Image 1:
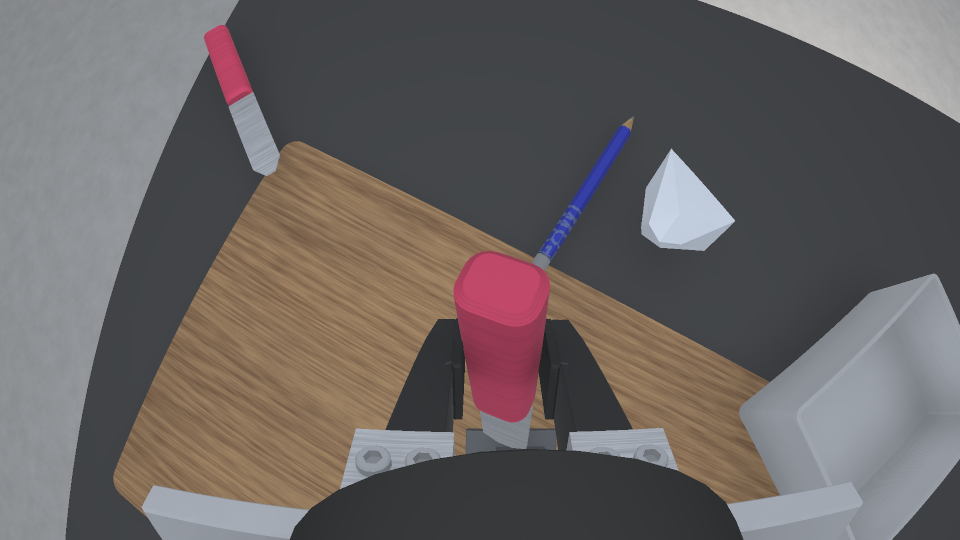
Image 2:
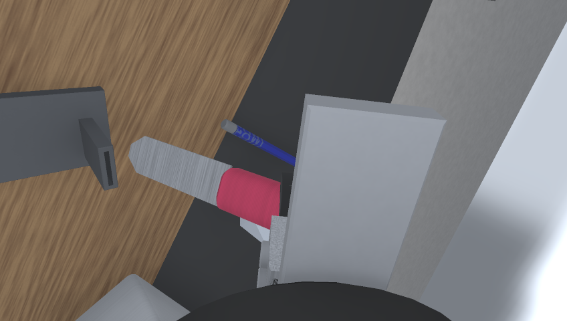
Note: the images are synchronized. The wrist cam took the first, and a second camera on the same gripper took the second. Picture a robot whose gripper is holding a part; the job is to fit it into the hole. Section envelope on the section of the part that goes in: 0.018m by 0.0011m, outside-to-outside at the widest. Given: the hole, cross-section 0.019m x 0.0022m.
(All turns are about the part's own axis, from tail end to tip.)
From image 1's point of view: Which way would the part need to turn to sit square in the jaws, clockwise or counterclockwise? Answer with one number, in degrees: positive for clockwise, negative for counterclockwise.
-23
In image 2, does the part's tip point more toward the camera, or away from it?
away
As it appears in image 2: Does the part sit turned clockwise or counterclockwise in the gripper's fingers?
clockwise
